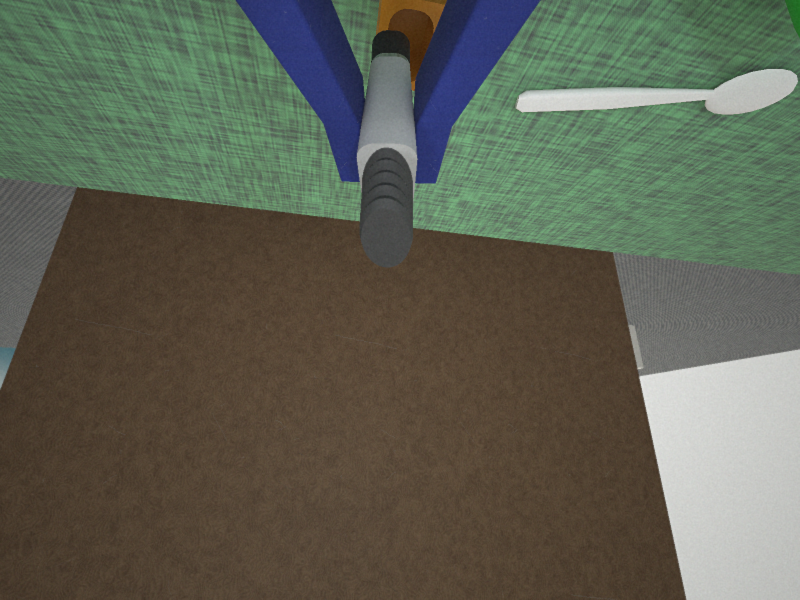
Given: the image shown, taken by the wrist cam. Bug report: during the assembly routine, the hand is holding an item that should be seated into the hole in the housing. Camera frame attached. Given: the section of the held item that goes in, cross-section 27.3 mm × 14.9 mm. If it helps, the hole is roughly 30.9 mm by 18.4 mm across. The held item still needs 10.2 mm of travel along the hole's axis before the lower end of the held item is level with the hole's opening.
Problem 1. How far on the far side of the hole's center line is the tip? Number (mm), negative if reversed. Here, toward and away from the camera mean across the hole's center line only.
-1.2
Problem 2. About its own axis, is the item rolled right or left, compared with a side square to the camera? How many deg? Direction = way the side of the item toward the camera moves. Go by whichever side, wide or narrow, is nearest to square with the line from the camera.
2 deg left
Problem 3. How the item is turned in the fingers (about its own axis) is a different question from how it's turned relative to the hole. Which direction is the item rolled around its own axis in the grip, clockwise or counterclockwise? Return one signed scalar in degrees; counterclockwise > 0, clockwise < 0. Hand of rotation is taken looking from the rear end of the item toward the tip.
0
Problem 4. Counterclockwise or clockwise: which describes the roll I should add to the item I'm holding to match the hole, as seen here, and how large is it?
Clockwise, 9°.
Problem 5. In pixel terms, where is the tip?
(391, 63)
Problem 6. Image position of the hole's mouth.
(407, 49)
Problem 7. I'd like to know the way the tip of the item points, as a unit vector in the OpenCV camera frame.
[0.01, -0.94, 0.34]
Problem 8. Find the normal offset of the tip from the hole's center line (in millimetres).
6.7
